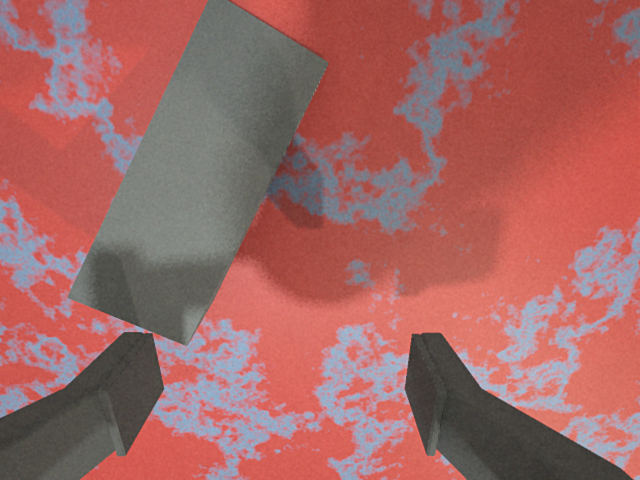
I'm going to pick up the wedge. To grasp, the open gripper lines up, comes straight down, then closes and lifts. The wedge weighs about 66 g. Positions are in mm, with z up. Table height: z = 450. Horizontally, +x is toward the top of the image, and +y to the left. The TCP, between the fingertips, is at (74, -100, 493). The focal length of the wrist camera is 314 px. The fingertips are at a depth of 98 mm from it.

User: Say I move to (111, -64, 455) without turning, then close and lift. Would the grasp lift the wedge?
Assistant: Yes.

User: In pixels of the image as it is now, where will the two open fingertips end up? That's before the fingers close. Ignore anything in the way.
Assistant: (94, 213) and (296, 214)

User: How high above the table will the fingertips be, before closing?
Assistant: 5 mm

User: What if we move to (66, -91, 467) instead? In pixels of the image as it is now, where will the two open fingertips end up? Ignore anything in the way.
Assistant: (173, 330) and (367, 331)

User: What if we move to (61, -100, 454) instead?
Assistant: (206, 322) and (381, 323)
